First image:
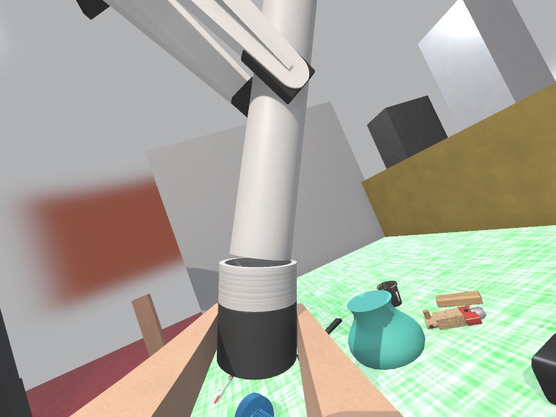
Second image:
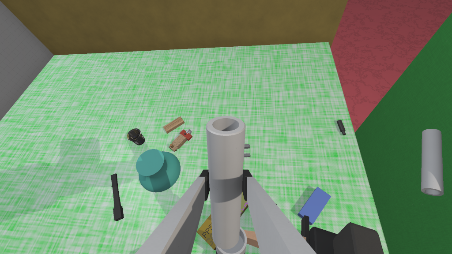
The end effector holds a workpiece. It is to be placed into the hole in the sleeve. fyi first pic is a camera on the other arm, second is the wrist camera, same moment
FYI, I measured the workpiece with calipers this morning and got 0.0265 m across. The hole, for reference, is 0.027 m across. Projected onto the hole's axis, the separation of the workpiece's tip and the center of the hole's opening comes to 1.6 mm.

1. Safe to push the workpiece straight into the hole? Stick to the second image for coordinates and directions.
No. Swing the workpiece's tail end 6° toward the viewer, pivoting on its tip. Move the workpiece 5 mm to the right and 2 mm toward the viewer. Then guide it straight in.
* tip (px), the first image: x=260, y=255
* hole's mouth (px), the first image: x=258, y=261
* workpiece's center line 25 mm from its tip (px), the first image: x=267, y=199
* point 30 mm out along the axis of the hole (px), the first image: x=259, y=188
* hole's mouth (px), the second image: x=231, y=238
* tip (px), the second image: x=225, y=235
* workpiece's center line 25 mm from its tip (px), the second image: x=225, y=219
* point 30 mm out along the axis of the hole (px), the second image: x=231, y=222
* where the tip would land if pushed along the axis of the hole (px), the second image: x=225, y=236
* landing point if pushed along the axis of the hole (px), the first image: x=260, y=259
